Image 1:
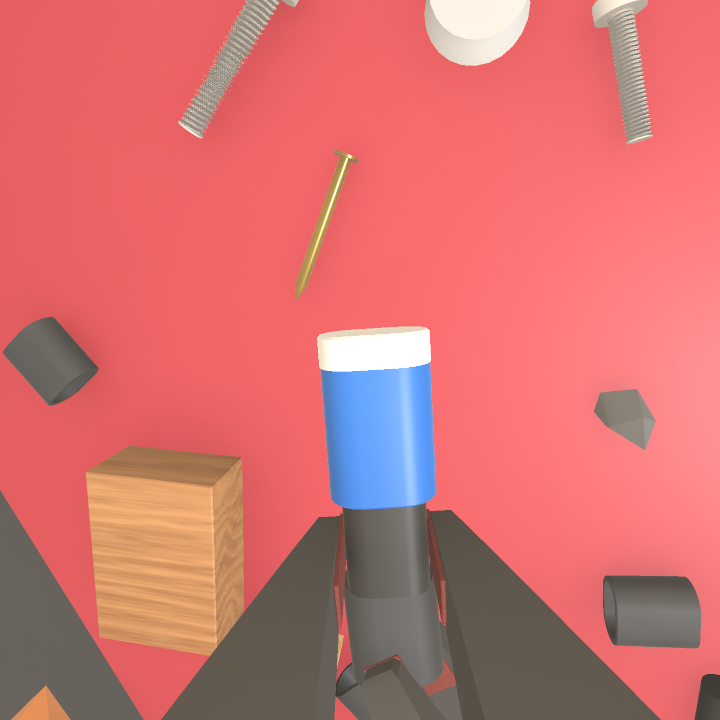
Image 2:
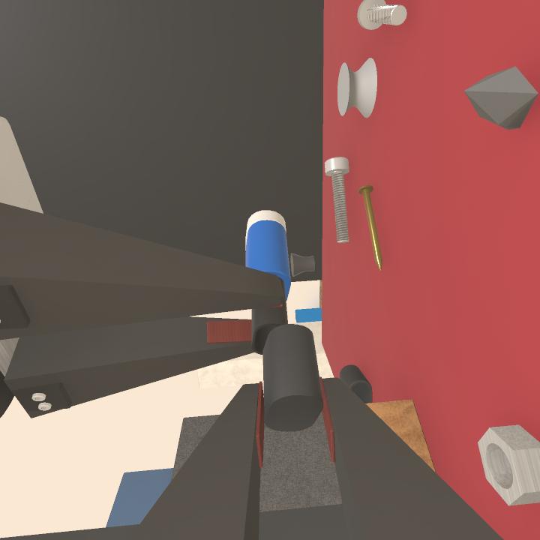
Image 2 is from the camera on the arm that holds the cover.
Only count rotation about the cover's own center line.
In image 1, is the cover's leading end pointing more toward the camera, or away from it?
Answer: Toward
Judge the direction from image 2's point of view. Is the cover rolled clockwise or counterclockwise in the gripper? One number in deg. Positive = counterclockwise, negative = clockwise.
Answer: -16.3
